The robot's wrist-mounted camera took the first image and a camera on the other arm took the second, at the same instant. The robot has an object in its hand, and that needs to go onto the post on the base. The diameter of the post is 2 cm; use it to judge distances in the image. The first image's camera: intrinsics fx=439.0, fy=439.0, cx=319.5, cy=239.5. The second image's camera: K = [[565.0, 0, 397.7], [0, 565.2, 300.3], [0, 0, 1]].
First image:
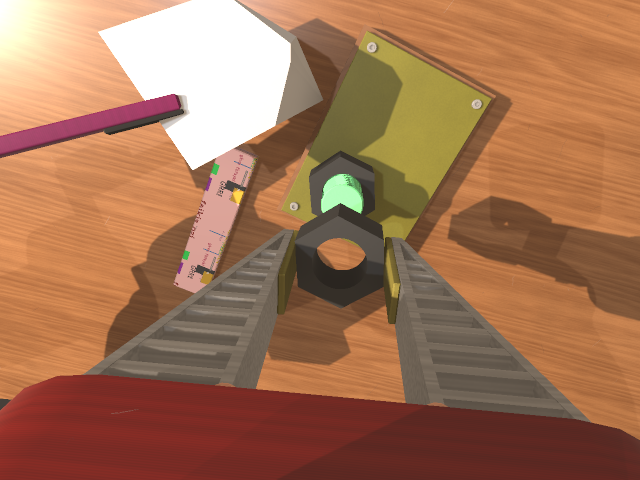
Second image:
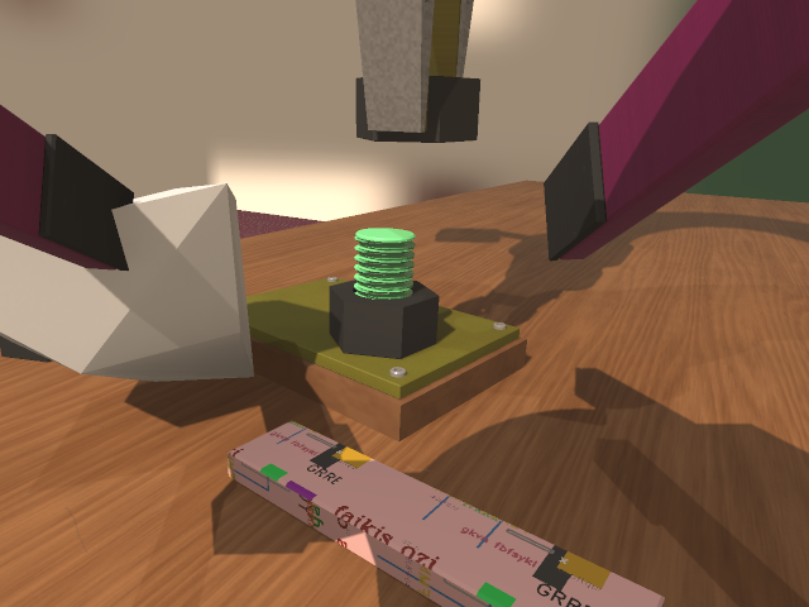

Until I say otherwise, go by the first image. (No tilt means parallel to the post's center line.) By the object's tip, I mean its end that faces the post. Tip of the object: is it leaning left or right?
Right.
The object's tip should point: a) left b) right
a
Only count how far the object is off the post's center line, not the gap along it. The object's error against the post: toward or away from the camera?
Away
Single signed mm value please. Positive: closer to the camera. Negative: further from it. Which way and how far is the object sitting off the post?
-8
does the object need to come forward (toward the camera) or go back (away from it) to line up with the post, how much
forward, 8 mm
